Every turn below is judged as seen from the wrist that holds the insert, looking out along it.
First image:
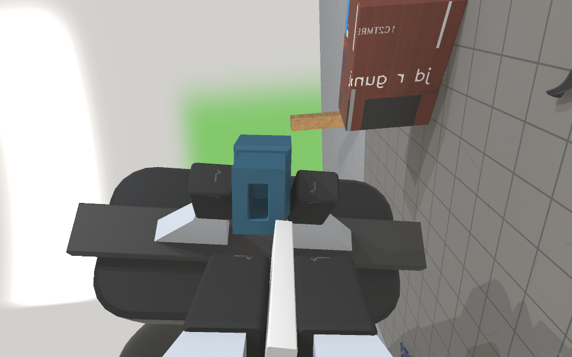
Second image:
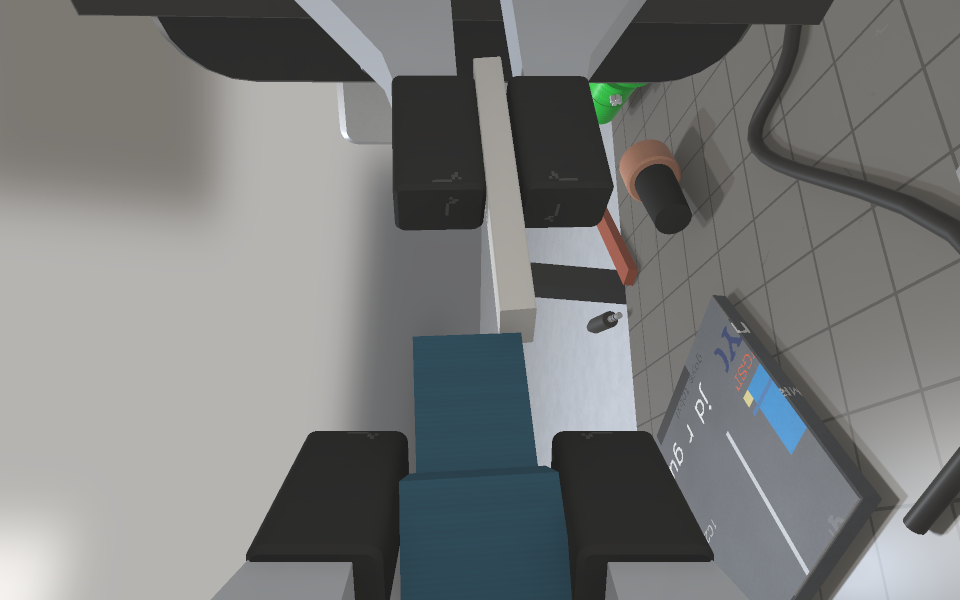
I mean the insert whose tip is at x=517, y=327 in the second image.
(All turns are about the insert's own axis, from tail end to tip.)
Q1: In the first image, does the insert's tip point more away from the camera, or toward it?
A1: away
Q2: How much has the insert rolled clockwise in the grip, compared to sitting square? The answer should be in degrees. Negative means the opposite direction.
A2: 5
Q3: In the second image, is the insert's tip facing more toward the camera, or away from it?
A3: toward
